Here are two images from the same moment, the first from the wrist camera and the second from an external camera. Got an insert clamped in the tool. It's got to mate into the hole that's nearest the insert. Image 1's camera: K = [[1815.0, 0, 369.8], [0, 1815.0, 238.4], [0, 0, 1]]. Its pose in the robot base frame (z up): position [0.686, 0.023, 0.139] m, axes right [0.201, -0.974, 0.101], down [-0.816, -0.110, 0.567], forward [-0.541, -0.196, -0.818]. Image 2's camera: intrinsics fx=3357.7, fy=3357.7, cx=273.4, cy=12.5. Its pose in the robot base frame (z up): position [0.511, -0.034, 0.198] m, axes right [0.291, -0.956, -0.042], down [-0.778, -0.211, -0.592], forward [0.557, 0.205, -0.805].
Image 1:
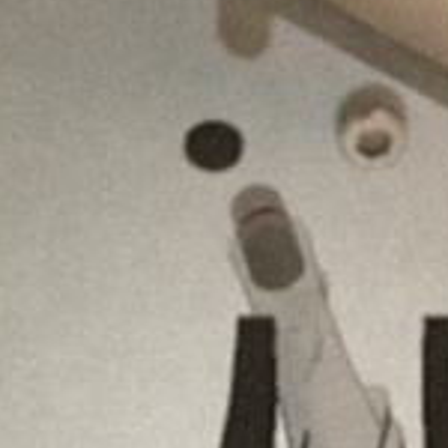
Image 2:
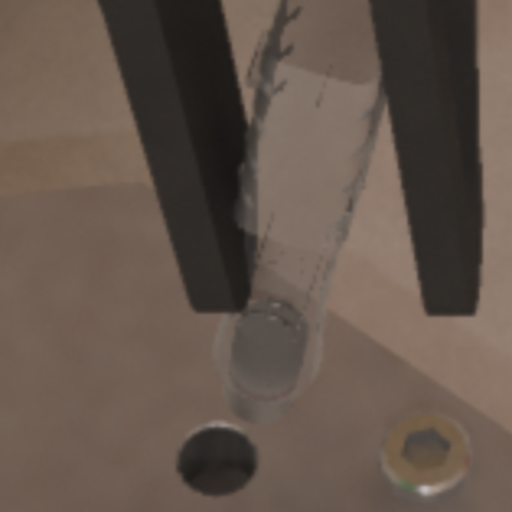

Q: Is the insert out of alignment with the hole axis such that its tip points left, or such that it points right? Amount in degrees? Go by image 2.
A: Left, 8°
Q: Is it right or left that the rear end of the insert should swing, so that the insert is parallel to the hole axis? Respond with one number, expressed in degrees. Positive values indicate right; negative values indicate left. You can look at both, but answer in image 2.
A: -8
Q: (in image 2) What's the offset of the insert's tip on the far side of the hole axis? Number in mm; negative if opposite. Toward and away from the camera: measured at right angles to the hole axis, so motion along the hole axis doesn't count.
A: -1
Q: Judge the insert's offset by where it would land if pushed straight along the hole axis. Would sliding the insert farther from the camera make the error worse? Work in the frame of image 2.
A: No
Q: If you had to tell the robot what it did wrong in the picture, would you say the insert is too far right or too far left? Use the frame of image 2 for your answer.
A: I'd say it's too far right.
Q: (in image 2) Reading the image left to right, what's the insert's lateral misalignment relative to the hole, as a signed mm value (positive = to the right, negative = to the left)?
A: +3 mm
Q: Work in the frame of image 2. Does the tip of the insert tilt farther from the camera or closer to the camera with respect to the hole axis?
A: Farther
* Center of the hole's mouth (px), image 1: (213, 147)
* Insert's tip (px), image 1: (255, 203)
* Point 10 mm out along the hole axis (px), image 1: (217, 213)
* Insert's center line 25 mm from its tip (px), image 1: (325, 410)
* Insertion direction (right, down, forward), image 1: [-0.10, -0.57, 0.82]
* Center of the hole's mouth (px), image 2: (217, 459)
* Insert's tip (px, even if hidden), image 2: (258, 395)
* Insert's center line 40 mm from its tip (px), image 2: (331, 52)
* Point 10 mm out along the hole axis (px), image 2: (208, 380)
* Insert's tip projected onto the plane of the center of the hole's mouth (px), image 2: (264, 464)
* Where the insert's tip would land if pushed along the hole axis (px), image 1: (250, 146)
